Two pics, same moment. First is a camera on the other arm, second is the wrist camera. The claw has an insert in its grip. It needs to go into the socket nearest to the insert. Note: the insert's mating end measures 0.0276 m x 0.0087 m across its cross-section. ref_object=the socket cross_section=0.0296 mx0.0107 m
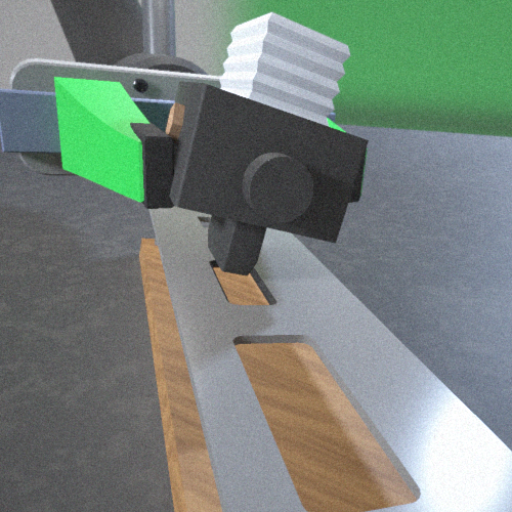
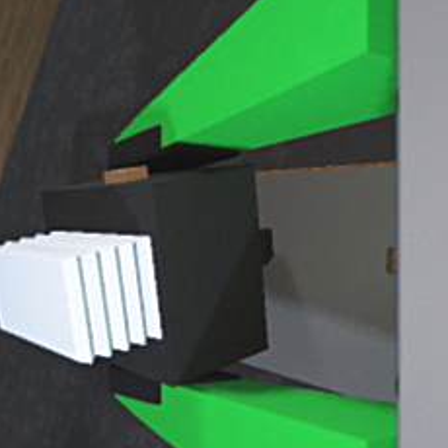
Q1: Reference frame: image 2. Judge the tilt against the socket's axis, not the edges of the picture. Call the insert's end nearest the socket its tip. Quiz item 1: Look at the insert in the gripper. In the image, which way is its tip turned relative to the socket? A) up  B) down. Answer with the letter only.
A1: A

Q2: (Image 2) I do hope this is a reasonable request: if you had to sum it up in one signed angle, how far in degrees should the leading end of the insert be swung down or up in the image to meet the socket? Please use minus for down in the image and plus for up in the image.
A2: -8.5°

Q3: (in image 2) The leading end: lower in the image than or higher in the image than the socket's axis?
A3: Higher

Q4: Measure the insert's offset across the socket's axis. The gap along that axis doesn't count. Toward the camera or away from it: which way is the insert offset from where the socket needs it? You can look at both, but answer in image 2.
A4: Toward

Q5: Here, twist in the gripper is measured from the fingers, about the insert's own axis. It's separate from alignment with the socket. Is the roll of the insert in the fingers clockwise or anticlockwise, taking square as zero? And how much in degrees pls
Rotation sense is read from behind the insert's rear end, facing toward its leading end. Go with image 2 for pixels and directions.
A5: Clockwise, 7.0°
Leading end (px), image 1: (226, 260)
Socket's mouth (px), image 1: (240, 280)
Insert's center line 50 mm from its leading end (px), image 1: (274, 83)
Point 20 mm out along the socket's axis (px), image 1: (250, 209)
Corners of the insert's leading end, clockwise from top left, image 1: (207, 246), (230, 251), (248, 276), (222, 271)
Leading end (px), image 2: (237, 240)
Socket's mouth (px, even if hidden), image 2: (216, 246)
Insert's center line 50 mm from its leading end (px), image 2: (75, 286)
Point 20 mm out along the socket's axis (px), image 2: (158, 250)
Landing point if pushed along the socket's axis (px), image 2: (243, 240)
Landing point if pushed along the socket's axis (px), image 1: (225, 267)

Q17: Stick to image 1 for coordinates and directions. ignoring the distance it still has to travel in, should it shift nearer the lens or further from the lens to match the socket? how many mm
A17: nearer the lens, 9.1 mm

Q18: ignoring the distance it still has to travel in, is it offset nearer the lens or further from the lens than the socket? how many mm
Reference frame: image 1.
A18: further from the lens, 9.1 mm
